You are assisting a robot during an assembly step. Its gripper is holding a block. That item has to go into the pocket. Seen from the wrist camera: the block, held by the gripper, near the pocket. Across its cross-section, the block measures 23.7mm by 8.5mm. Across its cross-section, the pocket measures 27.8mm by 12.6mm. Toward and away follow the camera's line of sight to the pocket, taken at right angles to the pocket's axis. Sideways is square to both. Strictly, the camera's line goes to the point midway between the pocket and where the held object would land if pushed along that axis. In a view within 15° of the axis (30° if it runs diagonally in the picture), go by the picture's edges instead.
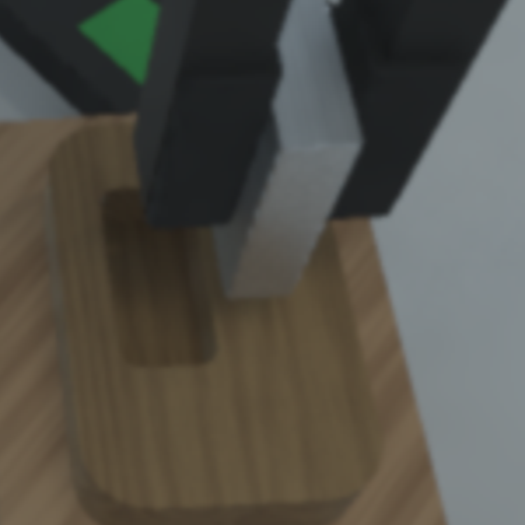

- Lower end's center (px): (243, 218)
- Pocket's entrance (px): (157, 273)
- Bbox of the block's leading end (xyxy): [196, 142, 293, 299]
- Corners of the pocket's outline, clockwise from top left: (98, 189), (189, 184), (221, 364), (122, 369)
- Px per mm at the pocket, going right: 7.7
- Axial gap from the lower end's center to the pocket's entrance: 6.5 mm
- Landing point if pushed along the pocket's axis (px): (233, 245)
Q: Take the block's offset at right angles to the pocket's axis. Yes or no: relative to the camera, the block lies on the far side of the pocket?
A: Yes
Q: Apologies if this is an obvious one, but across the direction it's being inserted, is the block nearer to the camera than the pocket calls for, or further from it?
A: further
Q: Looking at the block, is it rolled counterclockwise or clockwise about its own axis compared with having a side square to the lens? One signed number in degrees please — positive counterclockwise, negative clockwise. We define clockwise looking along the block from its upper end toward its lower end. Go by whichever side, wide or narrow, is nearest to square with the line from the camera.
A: 26
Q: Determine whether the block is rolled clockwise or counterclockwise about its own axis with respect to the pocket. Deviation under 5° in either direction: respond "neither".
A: neither
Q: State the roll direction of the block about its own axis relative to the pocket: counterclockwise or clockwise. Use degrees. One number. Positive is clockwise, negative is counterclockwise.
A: 0
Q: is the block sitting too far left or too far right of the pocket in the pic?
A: too far right
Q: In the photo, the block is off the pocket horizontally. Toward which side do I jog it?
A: The left side
